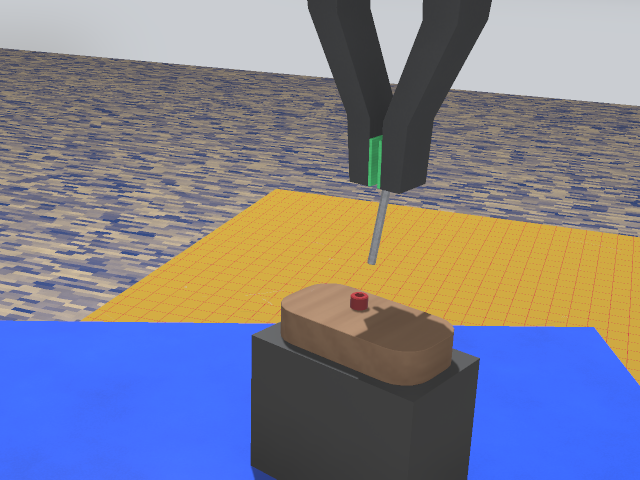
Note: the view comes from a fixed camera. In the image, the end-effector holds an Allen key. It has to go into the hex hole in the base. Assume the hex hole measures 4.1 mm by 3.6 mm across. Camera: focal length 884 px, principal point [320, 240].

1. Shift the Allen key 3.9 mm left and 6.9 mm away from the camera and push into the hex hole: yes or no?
No. That move goes the wrong way. Tilt the Allen key's back end 8.1 deg left and 7.9 deg toward the camera, pivoting on its tip. Move the Allen key 3.9 mm left and 6.9 mm toward the camera. Then push it straight in.
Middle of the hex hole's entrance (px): [359, 295]
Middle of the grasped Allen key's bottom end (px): [371, 264]
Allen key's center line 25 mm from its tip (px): [383, 201]
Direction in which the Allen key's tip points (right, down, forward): [-0.18, 0.96, 0.21]
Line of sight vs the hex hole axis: 66.9 deg
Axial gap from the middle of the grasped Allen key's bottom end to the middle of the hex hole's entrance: 10.5 mm
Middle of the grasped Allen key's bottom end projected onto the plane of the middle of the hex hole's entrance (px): [369, 288]
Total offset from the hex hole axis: 7.9 mm
